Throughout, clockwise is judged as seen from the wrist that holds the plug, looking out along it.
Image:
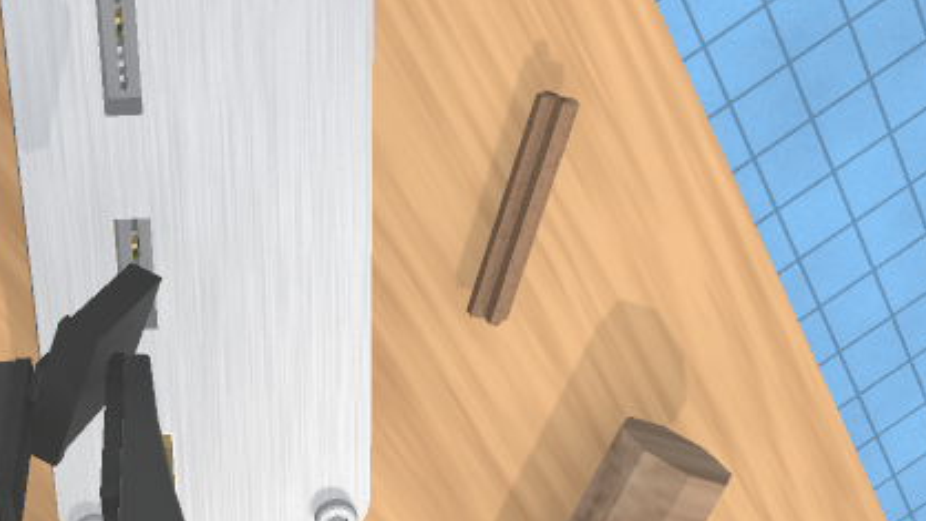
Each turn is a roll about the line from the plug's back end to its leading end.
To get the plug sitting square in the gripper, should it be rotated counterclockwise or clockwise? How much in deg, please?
22 degrees counterclockwise
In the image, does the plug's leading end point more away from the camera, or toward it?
away
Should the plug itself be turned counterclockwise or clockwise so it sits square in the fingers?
counterclockwise
